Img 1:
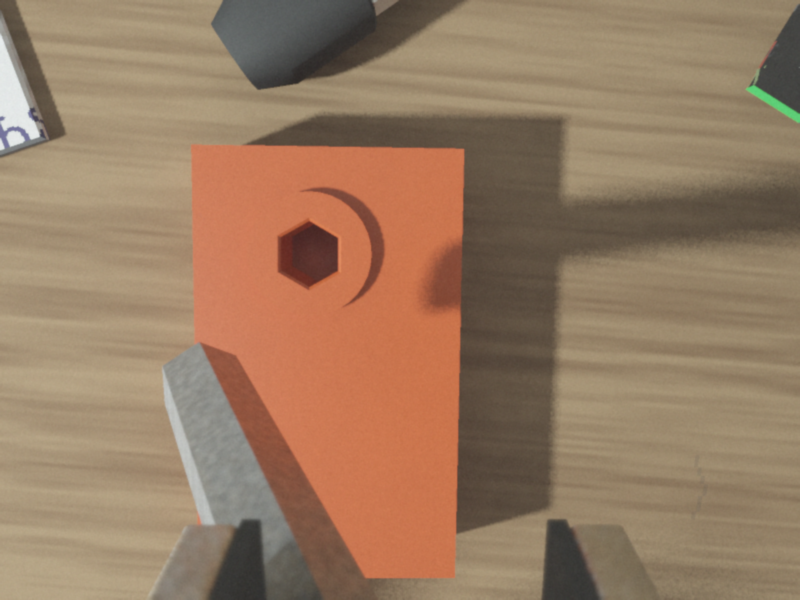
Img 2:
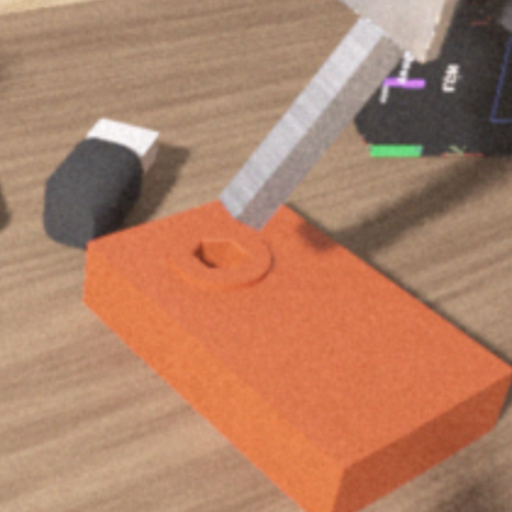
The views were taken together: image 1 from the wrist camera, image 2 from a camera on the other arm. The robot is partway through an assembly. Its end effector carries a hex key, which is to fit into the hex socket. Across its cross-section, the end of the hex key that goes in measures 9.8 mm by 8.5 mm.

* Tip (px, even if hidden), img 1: (200, 376)
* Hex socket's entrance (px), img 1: (309, 254)
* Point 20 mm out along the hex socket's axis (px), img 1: (287, 260)
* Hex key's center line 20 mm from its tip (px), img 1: (240, 468)
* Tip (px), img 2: (240, 212)
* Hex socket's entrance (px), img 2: (219, 253)
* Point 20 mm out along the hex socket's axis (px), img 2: (233, 158)
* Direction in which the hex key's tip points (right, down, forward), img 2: [-0.56, 0.77, 0.31]
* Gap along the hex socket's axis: 20 mm
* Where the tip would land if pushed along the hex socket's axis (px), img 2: (224, 312)
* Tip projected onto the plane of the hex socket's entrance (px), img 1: (240, 346)

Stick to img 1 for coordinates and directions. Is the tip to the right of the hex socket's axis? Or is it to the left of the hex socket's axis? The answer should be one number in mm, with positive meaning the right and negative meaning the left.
-11

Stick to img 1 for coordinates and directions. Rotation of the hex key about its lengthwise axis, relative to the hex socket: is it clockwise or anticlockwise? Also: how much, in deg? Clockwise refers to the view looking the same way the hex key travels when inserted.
Anticlockwise, 1°

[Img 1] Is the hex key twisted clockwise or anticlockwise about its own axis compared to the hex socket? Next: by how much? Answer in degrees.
Anticlockwise, 1°

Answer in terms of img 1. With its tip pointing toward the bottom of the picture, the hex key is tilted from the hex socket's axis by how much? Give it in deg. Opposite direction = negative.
-14

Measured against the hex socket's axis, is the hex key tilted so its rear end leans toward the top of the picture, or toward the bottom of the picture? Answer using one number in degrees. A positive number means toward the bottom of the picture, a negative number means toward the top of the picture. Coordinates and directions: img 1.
+14

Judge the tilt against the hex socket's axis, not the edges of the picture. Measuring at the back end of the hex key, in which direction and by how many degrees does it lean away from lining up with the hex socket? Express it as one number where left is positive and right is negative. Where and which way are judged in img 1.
-26°

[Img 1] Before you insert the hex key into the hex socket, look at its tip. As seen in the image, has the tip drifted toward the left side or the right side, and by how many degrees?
The left side, 26 degrees

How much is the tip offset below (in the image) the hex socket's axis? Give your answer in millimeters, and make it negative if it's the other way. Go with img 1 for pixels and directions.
+14

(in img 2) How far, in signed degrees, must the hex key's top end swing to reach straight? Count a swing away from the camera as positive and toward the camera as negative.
-9°

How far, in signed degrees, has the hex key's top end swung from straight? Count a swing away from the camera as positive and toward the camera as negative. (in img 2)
+9°

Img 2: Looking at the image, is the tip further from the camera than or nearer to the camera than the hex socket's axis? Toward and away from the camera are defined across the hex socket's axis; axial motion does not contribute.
Nearer
